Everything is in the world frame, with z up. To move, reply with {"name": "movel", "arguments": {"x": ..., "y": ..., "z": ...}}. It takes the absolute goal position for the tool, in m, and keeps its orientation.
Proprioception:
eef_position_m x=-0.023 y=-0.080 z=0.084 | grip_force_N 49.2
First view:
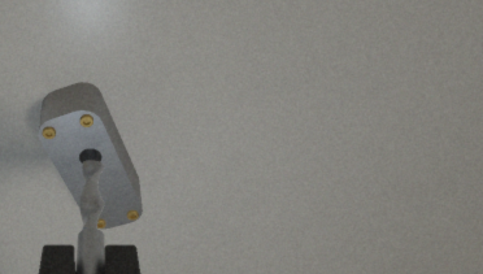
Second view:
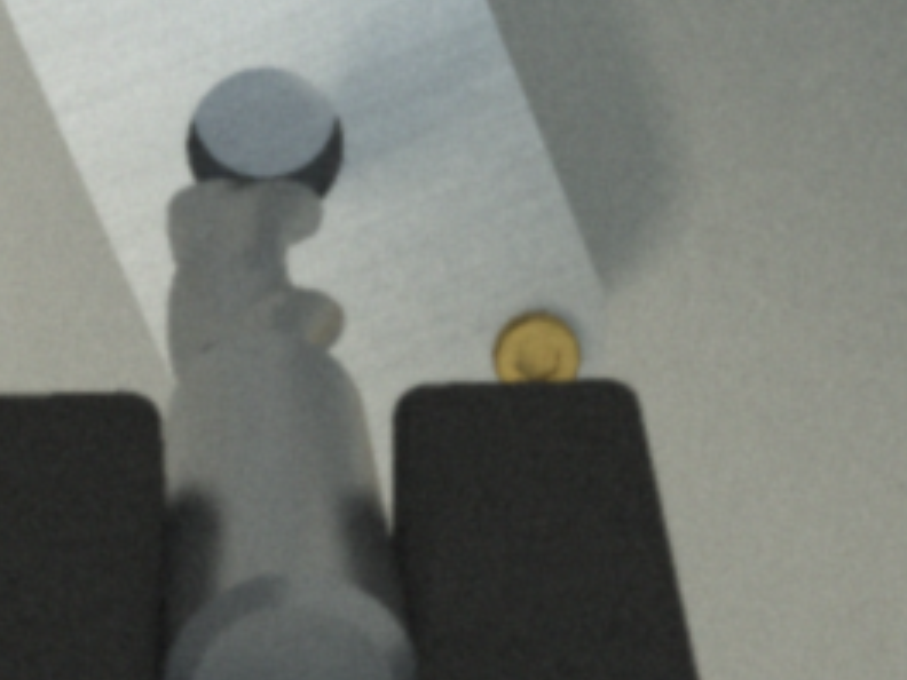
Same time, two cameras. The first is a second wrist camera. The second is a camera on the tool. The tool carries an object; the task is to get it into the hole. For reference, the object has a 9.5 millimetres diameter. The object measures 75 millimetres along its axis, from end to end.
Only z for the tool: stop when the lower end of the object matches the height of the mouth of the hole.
{"name": "movel", "arguments": {"x": -0.023, "y": -0.080, "z": 0.076}}

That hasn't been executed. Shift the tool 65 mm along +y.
{"name": "movel", "arguments": {"x": -0.023, "y": -0.015, "z": 0.084}}

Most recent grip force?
49.2 N
